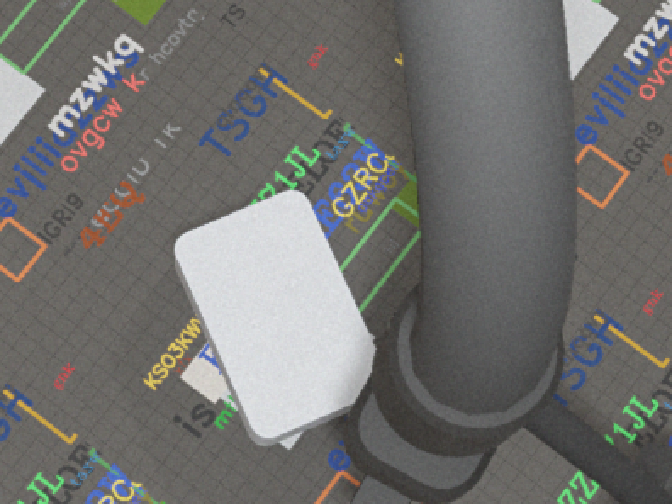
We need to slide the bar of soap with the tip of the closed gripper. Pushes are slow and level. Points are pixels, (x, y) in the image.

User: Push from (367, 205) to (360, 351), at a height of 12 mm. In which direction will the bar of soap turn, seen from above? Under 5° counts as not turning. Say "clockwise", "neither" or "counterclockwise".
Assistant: clockwise
